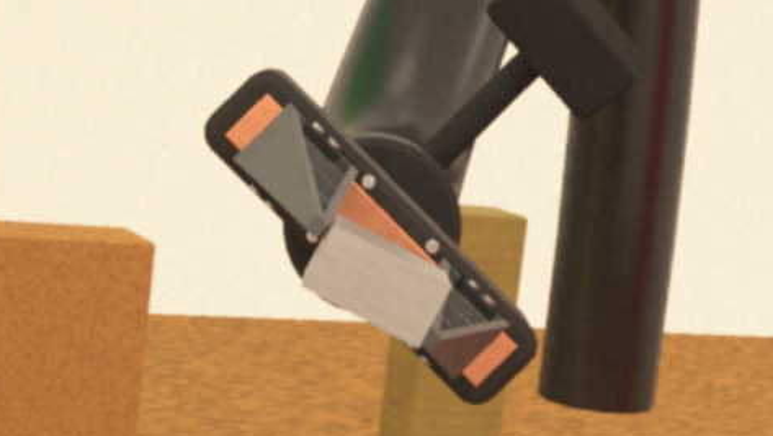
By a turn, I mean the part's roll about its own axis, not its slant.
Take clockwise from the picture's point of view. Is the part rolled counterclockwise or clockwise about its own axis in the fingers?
counterclockwise

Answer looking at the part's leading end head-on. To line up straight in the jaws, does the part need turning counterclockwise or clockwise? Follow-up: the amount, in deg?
17° clockwise

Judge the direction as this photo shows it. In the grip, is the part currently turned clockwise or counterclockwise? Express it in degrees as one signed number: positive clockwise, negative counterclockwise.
-17
